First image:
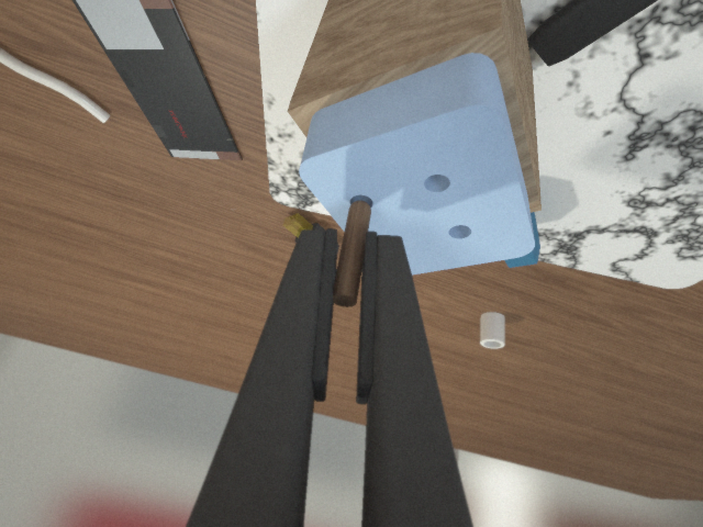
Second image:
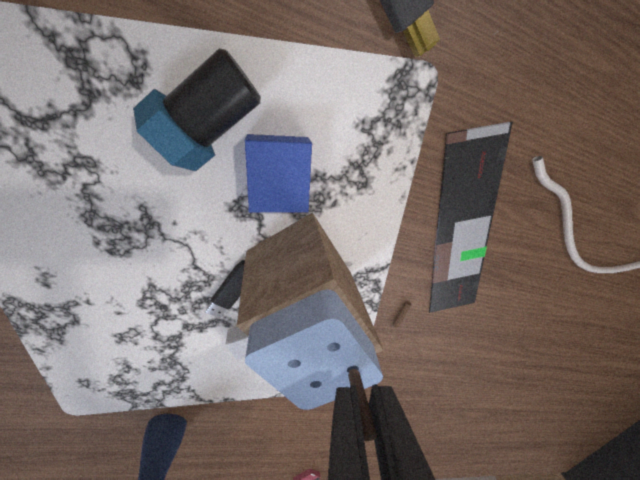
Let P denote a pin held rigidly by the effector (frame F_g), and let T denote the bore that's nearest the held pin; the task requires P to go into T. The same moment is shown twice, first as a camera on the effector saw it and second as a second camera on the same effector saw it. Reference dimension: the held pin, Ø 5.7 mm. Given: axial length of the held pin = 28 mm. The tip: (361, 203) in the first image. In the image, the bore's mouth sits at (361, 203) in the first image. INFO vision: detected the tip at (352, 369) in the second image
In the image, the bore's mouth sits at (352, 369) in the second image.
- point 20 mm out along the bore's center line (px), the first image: (353, 268)
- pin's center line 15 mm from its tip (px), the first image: (352, 251)
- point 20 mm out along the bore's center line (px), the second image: (362, 414)
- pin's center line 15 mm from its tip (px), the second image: (361, 402)
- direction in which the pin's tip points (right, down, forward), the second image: [-0.13, -0.52, 0.84]
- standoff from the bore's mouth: 0.2 mm
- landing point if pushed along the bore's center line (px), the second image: (352, 369)
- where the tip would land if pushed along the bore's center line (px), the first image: (361, 202)
